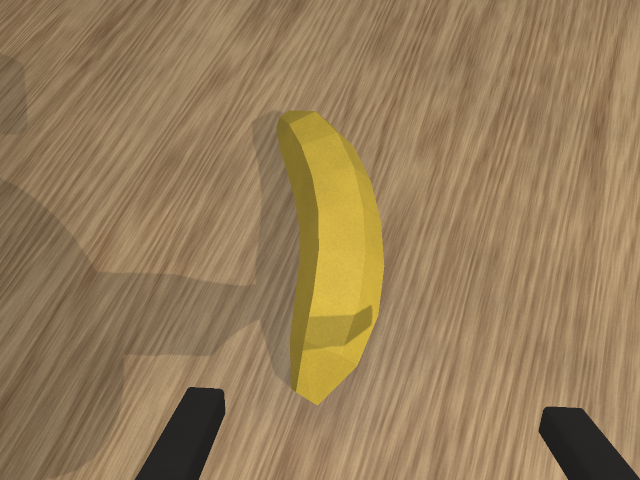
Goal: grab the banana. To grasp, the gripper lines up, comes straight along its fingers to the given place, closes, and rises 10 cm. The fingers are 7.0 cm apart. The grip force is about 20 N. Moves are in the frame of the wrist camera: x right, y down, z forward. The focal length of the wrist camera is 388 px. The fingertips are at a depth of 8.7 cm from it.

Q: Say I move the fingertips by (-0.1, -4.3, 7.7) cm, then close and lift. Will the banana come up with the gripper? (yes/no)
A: yes
